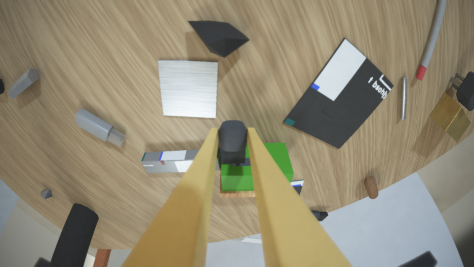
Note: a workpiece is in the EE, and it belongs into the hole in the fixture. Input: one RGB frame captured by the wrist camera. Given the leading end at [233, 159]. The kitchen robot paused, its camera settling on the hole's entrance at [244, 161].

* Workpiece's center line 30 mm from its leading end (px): [232, 129]
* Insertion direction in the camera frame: [0.00, 0.79, 0.61]
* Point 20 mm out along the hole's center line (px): [244, 143]
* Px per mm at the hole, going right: 1.3
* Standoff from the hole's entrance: 0.0026 m
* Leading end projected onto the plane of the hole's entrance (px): [233, 162]

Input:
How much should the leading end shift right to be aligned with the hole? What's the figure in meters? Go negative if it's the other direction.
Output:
0.0087

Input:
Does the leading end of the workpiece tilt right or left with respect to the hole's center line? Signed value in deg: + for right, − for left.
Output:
0
